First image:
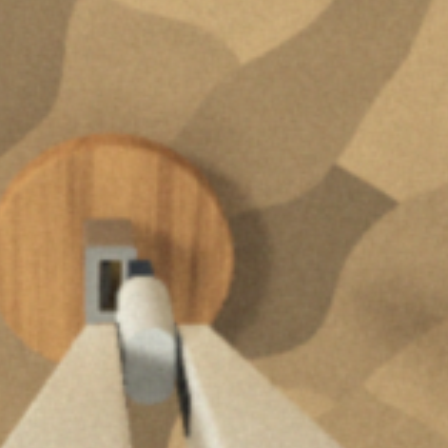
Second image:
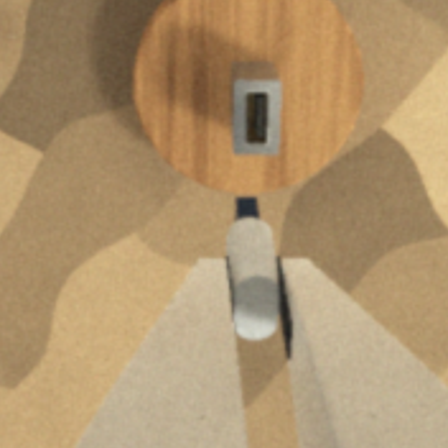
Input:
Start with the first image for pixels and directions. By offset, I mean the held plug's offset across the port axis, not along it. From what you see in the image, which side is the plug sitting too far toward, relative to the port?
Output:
The right

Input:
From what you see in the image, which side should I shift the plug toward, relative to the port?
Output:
The left

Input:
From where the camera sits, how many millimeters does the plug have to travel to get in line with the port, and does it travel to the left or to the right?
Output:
5.7 mm, to the left

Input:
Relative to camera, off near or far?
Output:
Near

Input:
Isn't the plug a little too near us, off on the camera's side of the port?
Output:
Yes

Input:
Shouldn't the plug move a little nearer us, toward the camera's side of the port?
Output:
No

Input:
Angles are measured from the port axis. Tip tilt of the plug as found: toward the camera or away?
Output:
As found, the tip is tilted 3° away from the camera.

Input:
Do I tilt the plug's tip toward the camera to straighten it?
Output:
Yes.

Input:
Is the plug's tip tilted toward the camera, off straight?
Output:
No.
